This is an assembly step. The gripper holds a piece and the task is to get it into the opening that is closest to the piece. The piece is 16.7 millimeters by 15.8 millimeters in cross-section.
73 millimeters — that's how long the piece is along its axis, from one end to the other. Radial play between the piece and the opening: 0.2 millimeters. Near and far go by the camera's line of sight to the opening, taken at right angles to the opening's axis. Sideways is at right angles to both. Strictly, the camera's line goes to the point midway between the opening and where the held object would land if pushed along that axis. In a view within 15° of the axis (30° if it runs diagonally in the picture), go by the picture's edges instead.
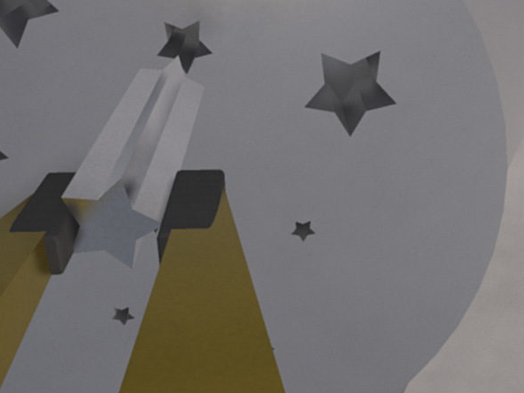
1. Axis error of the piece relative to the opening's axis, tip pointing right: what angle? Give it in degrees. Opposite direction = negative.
0

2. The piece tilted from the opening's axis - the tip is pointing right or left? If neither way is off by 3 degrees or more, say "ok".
ok

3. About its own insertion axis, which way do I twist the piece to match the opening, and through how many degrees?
Clockwise, through 17 degrees.
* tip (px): (170, 87)
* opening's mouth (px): (184, 45)
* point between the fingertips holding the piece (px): (137, 187)
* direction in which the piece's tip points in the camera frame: [-0.01, -0.43, 0.90]
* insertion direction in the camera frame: [-0.01, -0.43, 0.90]
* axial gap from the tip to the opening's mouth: 40.6 mm
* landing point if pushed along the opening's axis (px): (187, 47)
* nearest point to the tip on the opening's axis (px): (165, 85)
